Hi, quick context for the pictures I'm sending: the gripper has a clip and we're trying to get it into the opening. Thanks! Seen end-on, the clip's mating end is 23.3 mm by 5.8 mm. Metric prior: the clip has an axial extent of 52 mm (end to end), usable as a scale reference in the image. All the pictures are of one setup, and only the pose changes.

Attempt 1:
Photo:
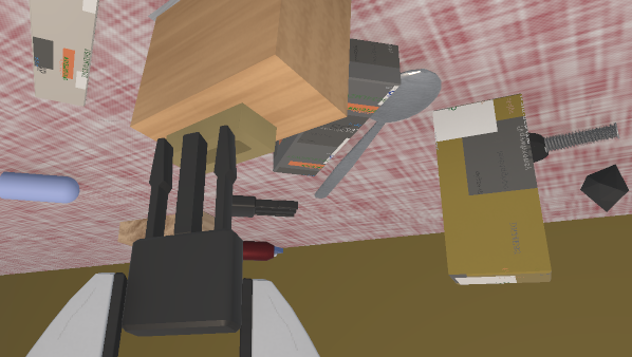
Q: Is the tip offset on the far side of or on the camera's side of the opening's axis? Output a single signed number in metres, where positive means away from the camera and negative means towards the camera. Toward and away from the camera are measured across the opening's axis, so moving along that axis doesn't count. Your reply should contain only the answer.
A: -0.0106
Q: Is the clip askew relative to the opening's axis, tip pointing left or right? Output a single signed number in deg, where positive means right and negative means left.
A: -5
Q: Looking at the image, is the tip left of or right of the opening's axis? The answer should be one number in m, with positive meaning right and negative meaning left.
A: -0.0064
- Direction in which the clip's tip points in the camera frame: [0.04, -0.88, 0.46]

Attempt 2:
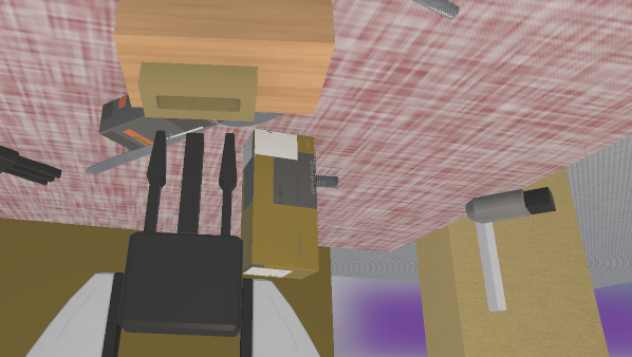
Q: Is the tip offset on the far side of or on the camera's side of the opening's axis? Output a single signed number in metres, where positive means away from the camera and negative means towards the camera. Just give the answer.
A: 0.0000
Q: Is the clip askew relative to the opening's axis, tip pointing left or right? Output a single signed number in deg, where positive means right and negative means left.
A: 0
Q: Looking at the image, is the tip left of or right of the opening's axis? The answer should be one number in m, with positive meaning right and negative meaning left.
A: 0.0000
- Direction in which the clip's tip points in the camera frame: [0.04, -0.88, 0.46]

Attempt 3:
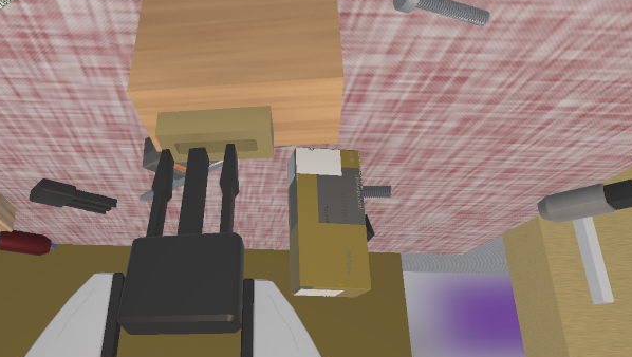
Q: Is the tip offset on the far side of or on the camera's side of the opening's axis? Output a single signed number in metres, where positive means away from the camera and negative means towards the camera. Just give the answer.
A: -0.0005
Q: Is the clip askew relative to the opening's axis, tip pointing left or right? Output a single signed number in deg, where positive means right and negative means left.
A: +2
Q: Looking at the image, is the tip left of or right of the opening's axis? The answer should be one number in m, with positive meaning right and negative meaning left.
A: -0.0046
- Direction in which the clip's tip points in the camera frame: [0.06, -0.79, 0.61]

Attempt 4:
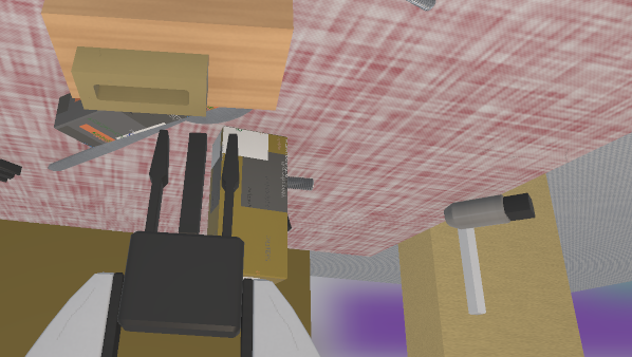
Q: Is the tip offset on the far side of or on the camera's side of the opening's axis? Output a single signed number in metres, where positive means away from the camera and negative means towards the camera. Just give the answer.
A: +0.0108
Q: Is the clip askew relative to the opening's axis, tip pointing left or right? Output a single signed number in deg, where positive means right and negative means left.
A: +1
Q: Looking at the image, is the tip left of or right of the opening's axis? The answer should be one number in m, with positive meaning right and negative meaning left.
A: +0.0158
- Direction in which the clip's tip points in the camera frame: [0.06, -0.89, 0.46]

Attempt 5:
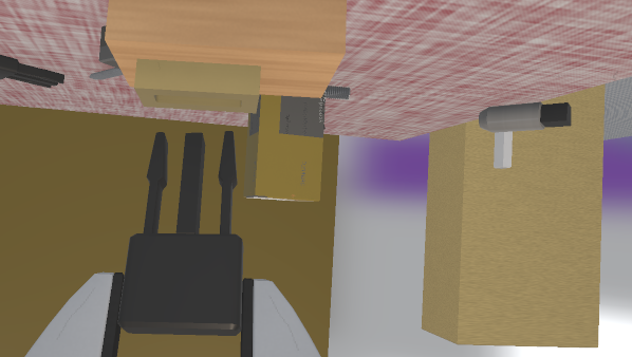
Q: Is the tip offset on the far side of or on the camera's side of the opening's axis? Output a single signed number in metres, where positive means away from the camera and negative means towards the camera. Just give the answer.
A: +0.0018
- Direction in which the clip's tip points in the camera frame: [0.04, -0.88, 0.46]

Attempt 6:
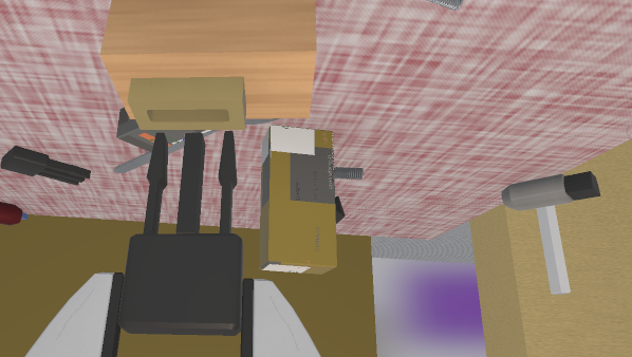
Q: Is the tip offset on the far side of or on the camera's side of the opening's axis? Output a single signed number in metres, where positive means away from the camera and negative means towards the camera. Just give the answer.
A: -0.0049
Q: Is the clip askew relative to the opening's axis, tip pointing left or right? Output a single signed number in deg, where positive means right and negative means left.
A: -1
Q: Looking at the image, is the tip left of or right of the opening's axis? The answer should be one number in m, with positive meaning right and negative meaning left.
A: +0.0027
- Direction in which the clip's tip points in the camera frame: [0.04, -0.88, 0.46]

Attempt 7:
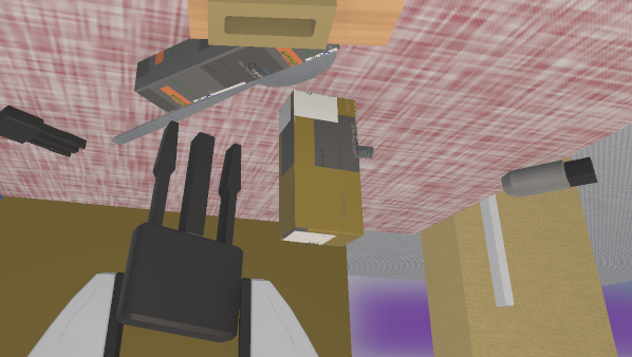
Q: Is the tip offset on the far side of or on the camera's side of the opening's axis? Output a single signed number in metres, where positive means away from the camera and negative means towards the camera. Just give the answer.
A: +0.0178
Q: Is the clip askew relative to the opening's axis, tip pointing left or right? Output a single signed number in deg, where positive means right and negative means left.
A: +3
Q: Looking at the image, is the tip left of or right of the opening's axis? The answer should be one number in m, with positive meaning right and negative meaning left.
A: -0.0165
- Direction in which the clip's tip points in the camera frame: [0.09, -0.88, 0.46]

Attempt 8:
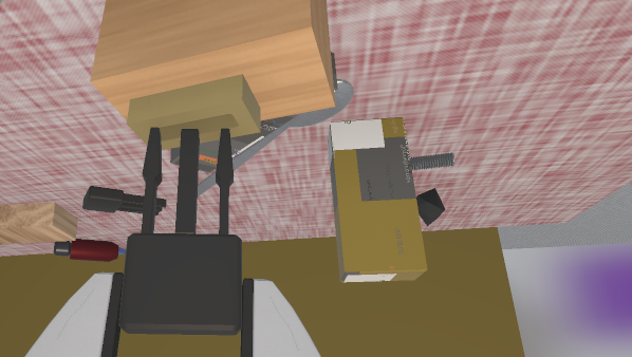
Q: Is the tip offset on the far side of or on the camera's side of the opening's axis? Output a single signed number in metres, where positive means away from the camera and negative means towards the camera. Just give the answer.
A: +0.0021
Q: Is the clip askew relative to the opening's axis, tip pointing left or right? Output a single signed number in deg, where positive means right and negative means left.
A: -1
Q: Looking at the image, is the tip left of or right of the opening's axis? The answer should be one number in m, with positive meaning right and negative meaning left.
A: -0.0007
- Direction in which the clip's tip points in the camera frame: [0.01, -0.91, 0.42]
